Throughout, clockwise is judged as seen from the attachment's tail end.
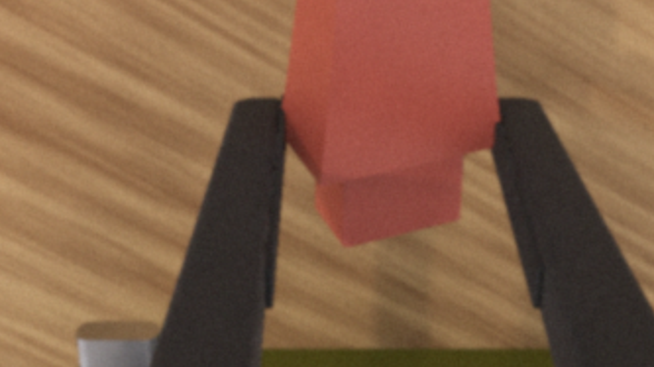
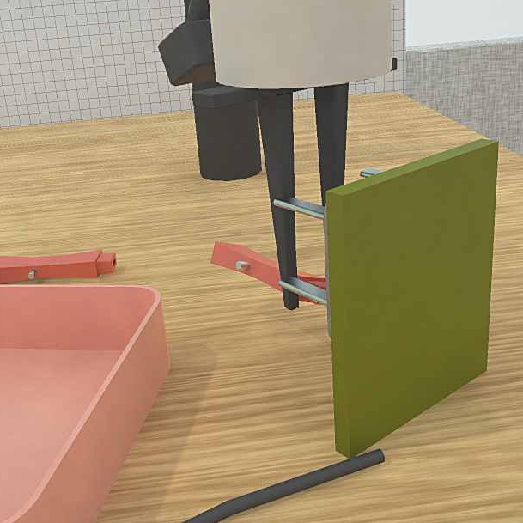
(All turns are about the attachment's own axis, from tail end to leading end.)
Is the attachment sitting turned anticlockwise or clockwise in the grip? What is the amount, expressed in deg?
anticlockwise, 23°
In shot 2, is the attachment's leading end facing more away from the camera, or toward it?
toward
